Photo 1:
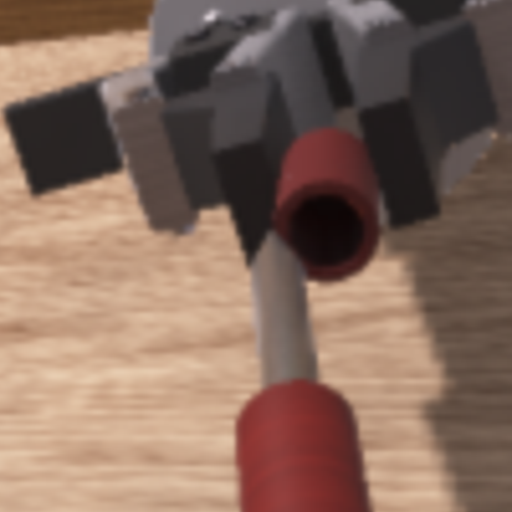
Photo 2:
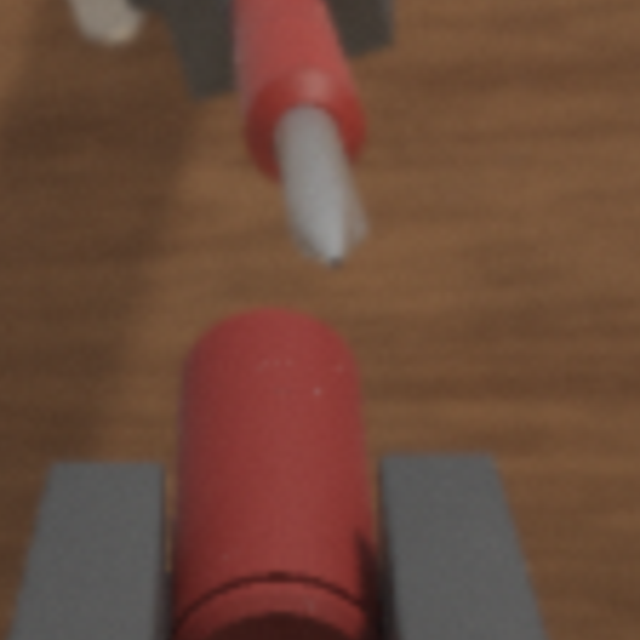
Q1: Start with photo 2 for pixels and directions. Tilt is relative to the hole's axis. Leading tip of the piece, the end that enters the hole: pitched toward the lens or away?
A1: Toward the lens

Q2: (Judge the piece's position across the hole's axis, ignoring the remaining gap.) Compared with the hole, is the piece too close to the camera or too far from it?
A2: Too close

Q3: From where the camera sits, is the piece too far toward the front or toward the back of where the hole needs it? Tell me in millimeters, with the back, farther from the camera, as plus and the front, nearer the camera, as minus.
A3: -3.6 mm

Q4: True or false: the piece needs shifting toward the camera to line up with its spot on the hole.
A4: False

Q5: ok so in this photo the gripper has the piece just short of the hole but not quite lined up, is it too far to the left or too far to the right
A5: too far to the right

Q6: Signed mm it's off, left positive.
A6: -4.9 mm

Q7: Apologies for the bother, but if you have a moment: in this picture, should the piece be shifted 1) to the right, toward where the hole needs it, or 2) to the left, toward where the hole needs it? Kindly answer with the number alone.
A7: 2

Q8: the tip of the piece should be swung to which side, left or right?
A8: left

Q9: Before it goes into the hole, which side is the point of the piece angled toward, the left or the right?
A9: It's angled toward the right.
